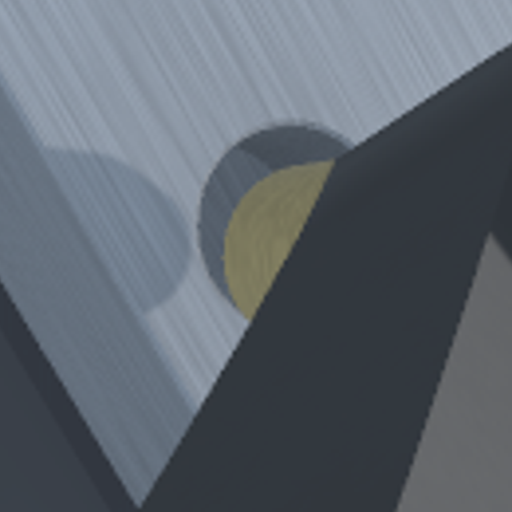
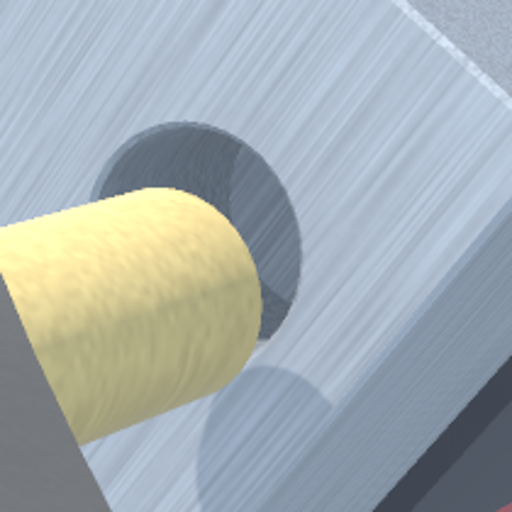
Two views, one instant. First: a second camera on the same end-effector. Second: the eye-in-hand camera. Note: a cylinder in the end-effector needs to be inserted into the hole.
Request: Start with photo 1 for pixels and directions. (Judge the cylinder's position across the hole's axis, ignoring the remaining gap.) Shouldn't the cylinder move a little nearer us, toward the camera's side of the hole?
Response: No
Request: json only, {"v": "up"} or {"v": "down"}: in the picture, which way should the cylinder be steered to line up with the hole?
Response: {"v": "up"}
